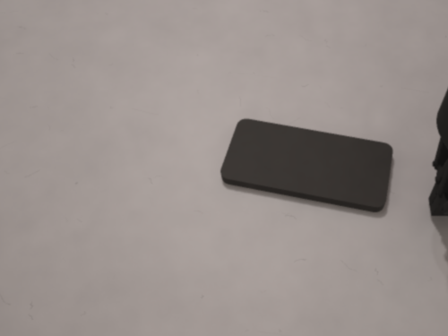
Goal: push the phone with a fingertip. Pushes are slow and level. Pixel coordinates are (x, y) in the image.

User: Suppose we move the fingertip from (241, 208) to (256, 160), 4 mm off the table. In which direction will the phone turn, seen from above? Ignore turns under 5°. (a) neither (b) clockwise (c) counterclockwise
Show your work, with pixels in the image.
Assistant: In the image, it goes mostly up.
The center of mass is at (307, 163).
The push's line passes left of the center of mass.
Pushing up, left of the center of mass, turns it clockwise.
Answer: b
